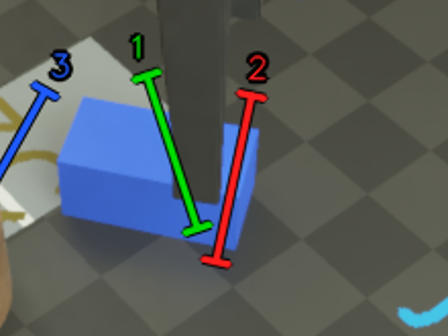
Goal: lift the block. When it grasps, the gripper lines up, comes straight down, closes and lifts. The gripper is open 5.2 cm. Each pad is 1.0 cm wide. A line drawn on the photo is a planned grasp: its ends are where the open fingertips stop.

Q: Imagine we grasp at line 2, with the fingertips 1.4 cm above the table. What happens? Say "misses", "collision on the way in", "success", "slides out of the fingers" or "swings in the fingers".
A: success
